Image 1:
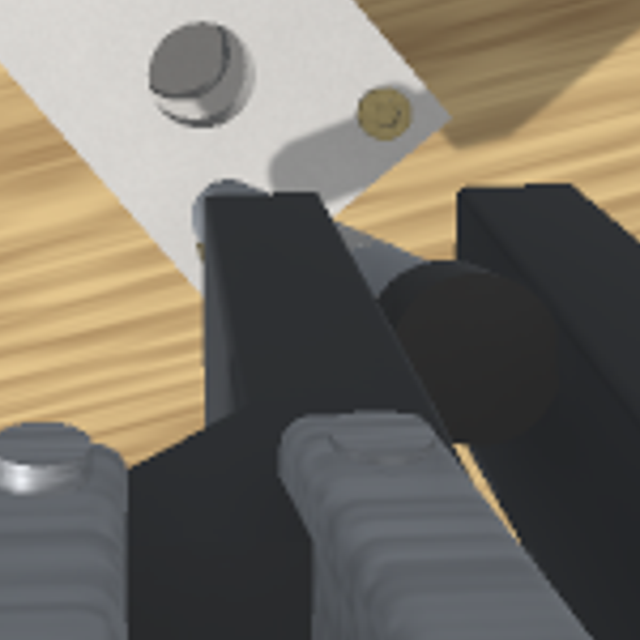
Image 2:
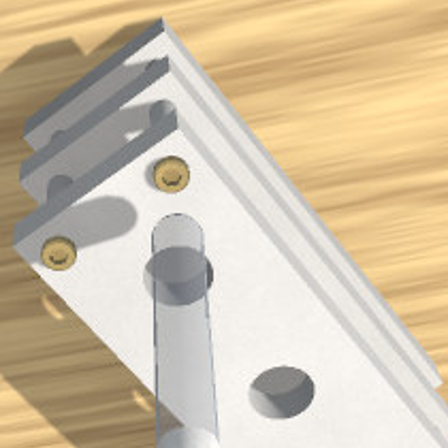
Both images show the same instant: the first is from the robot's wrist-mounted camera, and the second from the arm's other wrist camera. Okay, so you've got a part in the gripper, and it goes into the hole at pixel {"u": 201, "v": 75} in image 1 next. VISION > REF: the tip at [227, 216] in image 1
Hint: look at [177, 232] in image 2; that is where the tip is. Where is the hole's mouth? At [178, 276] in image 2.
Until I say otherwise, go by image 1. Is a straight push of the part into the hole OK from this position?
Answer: Not yet. Tilt the part's back end 6° down in the image, pivoting on its tip. Move the part 1.9 mm left and 14.1 mm up in the image. Then guide it straight in.
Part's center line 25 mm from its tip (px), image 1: [266, 238]
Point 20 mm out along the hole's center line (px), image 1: [223, 98]
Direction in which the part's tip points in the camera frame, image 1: [-0.01, 0.00, 1.00]
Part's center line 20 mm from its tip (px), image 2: [181, 313]
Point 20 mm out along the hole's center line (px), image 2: [186, 343]
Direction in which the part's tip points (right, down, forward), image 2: [0.03, -0.65, 0.76]
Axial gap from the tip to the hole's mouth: 10.0 mm
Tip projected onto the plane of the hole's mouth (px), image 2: [173, 202]
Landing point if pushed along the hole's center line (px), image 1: [216, 199]

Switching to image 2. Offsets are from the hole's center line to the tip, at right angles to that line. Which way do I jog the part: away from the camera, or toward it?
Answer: away

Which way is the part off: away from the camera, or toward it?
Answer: toward

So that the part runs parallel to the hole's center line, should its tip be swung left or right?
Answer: Left

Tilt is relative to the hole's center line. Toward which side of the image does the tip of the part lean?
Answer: Right
